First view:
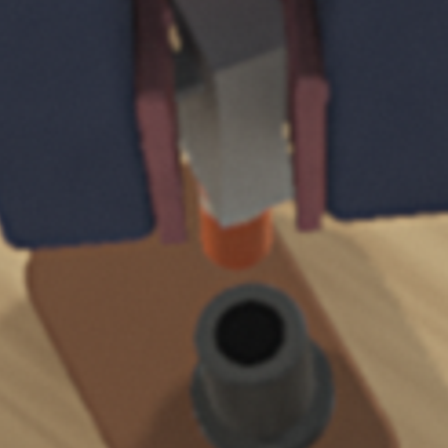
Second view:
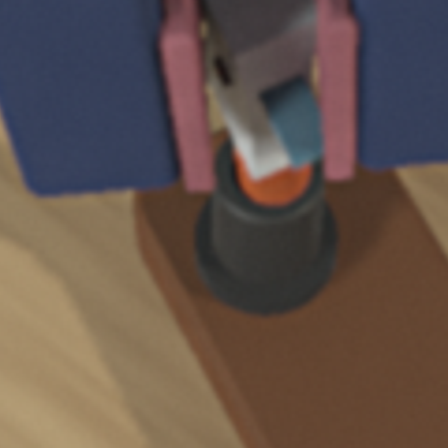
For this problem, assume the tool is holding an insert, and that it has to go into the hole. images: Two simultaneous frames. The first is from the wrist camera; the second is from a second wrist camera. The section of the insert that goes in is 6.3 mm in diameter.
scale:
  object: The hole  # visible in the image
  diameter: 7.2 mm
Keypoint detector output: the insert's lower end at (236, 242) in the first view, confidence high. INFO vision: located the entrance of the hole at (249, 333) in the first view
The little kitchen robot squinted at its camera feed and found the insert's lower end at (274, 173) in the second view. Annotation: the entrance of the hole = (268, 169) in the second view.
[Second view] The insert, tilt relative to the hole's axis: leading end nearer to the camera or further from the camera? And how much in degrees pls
5° further
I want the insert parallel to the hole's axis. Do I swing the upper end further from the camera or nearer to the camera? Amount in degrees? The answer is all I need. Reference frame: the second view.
5° further
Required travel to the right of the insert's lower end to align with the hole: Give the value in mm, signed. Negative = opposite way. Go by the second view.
-0.6
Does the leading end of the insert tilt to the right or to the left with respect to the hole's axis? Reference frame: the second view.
Right
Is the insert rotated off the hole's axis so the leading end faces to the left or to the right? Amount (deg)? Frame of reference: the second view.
4° right
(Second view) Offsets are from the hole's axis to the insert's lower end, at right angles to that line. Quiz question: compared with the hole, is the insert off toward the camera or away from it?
Toward it
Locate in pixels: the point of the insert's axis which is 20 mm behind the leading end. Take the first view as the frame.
(232, 111)
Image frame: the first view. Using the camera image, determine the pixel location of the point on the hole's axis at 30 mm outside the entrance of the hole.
(216, 180)
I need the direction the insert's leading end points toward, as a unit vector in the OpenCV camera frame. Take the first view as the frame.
[0.04, 0.34, 0.94]
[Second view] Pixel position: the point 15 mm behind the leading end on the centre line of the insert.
(264, 96)
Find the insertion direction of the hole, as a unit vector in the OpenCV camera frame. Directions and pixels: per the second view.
[0.01, 0.29, 0.96]
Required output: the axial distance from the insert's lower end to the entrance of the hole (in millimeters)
8.7
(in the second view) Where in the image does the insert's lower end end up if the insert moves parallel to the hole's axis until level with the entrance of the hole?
(272, 219)
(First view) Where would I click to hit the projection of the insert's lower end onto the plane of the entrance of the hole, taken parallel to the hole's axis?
(245, 283)
